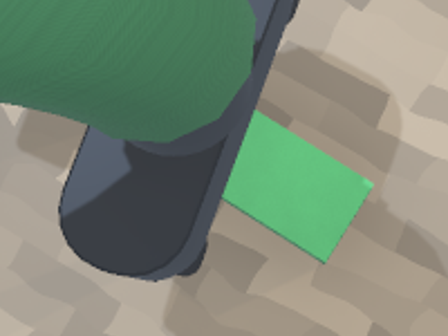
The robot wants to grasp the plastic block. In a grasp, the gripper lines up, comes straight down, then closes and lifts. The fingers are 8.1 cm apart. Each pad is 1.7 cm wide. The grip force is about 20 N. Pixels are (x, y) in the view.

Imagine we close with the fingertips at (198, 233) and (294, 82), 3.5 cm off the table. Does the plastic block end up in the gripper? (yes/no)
no
